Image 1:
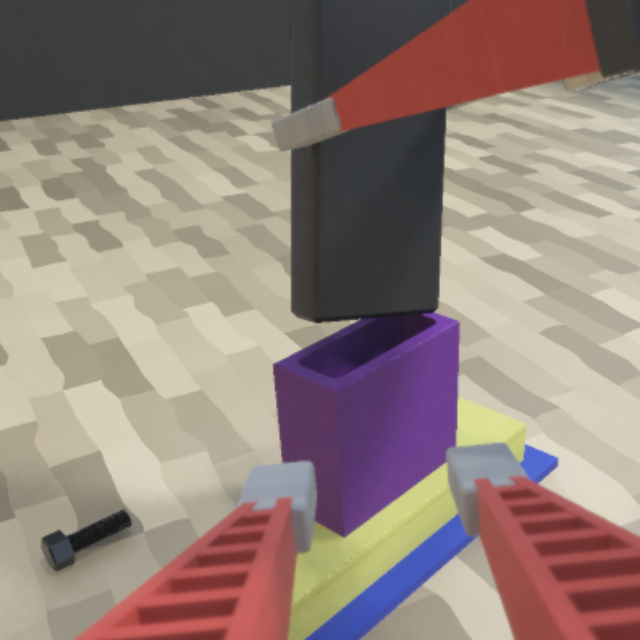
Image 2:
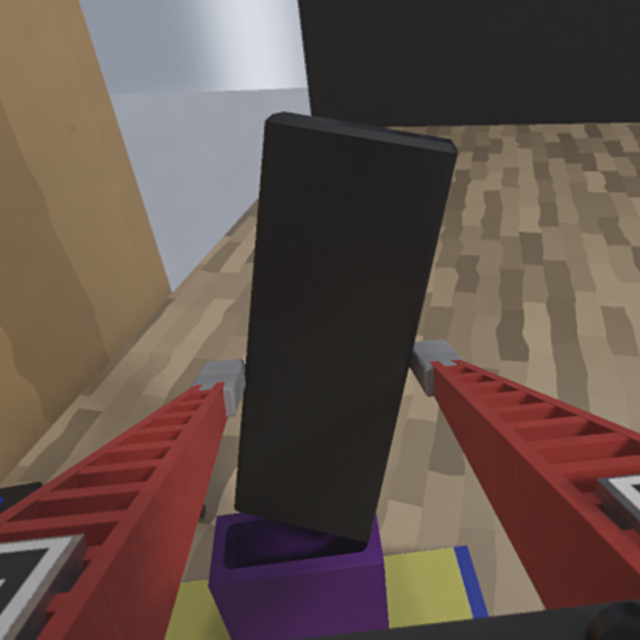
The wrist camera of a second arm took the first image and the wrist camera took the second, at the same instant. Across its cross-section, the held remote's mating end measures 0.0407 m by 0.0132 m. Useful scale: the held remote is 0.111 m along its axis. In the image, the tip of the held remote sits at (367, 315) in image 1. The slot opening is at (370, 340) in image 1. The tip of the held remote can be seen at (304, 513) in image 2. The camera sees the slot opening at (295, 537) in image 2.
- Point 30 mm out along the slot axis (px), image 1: (367, 233)
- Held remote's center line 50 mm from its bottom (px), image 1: (370, 121)
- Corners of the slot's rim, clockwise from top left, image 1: (293, 362), (399, 307), (440, 321), (335, 380)
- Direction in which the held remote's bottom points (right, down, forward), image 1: [-0.03, 0.97, 0.24]
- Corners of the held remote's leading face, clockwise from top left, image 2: (249, 487), (368, 515), (364, 541), (238, 511)
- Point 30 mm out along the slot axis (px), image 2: (280, 471)
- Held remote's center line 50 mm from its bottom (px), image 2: (326, 370)
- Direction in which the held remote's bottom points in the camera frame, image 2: [-0.14, 0.90, 0.41]
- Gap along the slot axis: 5.1 mm
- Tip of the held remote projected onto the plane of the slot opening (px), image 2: (306, 523)
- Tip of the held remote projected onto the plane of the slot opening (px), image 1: (367, 332)

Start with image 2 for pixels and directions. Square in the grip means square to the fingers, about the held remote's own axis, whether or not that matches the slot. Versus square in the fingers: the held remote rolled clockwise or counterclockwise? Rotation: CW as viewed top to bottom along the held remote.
Clockwise

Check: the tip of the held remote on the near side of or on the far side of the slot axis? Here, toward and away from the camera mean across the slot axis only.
Far side

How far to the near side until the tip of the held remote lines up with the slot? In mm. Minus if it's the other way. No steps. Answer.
3.4

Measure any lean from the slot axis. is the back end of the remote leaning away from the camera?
yes

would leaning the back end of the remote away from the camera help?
no

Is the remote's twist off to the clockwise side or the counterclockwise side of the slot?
clockwise

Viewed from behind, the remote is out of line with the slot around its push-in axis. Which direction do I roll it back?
Counterclockwise

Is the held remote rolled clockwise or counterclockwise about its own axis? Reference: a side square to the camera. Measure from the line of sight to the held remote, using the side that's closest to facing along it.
Clockwise

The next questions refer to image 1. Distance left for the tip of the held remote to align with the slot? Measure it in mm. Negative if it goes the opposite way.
-0.7

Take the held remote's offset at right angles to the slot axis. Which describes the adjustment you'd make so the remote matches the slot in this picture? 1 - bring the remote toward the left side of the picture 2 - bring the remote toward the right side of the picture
2
